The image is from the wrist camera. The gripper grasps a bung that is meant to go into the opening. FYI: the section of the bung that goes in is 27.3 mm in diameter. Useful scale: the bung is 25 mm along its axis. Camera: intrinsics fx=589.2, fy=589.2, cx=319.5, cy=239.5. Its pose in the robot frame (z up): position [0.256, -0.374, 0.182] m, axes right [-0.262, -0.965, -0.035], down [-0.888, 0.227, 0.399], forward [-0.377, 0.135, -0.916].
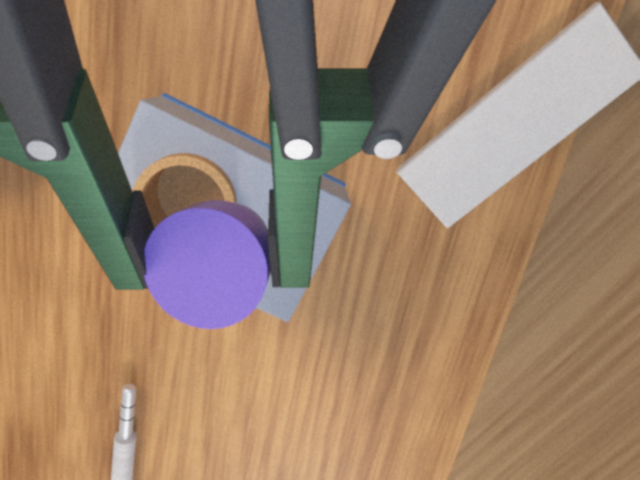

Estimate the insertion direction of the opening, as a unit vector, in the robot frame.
[-0.11, 0.10, -0.99]
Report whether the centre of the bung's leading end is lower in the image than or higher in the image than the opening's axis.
Lower
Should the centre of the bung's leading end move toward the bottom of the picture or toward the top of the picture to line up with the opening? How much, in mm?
Up, 1.3 mm
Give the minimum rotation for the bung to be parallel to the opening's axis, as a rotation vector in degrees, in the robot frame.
[8, -2, -1]
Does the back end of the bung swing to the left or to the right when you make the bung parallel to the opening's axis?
Right
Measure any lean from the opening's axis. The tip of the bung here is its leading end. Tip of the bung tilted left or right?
Right
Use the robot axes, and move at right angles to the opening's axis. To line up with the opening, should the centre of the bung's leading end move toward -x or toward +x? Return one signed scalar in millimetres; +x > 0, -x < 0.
6.4
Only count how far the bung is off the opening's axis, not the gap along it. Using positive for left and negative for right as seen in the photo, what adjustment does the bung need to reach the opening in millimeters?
+19.4 mm
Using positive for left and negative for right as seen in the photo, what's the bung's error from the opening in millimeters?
-19.4 mm
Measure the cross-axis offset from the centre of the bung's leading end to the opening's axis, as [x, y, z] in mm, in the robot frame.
[6.4, 18.4, 1.2]
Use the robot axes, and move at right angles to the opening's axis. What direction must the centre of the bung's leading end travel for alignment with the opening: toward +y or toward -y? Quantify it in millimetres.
+y, 18.4 mm
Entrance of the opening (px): (182, 207)
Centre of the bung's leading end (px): (231, 240)
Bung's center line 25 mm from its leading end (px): (204, 270)
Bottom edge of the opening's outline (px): (185, 248)
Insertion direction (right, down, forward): [-0.03, -0.27, 0.96]
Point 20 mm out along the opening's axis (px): (169, 222)
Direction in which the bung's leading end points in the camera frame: [0.10, -0.27, 0.96]
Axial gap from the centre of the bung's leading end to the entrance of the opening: 34.6 mm
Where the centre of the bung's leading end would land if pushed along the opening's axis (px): (243, 211)
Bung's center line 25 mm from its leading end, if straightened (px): (219, 270)
